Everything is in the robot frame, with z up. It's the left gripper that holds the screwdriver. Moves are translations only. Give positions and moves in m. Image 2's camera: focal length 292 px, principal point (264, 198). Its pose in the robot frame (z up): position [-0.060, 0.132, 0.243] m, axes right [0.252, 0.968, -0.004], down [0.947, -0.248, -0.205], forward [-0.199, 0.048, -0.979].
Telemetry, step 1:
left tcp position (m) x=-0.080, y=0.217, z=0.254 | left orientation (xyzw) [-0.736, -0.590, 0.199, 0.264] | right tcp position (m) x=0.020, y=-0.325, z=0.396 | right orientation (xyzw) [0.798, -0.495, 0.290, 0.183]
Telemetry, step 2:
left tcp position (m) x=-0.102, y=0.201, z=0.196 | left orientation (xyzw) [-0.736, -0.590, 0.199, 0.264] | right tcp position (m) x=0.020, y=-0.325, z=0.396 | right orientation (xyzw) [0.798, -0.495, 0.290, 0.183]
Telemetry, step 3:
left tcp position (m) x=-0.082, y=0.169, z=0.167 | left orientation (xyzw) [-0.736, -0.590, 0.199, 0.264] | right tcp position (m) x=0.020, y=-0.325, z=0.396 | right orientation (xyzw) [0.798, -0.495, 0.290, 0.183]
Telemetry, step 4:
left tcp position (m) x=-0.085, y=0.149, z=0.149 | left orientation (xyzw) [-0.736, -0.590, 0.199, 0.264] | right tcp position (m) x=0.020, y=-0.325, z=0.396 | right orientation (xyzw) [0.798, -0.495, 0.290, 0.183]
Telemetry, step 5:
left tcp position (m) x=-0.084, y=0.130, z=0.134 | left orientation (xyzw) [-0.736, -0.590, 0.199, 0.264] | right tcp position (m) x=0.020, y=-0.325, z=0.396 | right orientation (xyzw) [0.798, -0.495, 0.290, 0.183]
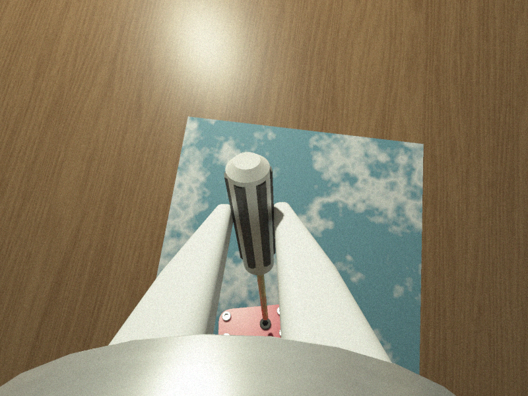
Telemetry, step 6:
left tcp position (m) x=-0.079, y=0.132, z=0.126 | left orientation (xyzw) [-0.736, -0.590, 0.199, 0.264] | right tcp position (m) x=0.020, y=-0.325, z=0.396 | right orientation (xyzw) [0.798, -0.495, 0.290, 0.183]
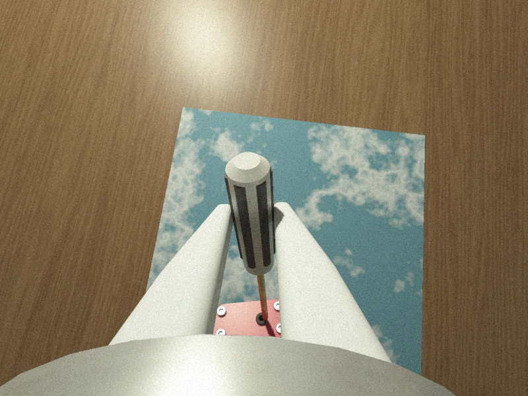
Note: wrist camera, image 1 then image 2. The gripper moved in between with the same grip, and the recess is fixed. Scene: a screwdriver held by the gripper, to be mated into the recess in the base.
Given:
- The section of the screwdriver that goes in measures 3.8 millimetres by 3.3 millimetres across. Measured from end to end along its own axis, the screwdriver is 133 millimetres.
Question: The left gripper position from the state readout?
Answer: x=-0.079, y=0.132, z=0.126

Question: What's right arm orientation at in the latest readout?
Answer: [0.798, -0.495, 0.290, 0.183]

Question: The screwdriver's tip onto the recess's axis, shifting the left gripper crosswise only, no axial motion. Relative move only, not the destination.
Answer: x=-0.001, y=-0.002, z=0.000
